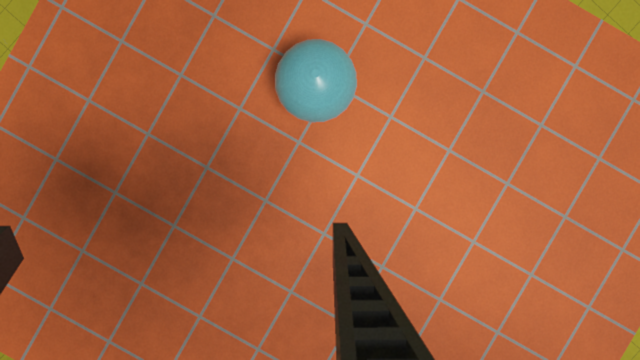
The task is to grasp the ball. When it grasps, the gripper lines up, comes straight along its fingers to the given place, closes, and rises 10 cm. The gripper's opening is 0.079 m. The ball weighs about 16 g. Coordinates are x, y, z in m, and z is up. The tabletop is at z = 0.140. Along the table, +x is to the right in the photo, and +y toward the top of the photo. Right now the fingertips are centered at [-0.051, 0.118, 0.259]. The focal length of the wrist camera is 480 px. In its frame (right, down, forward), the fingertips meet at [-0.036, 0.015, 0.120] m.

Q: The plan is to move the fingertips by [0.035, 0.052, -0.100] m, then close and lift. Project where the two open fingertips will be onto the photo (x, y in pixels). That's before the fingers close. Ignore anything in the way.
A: [230, 93] and [403, 92]

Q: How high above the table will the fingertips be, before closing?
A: 0.020 m

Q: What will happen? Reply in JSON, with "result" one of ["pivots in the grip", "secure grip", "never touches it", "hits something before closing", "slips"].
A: {"result": "secure grip"}
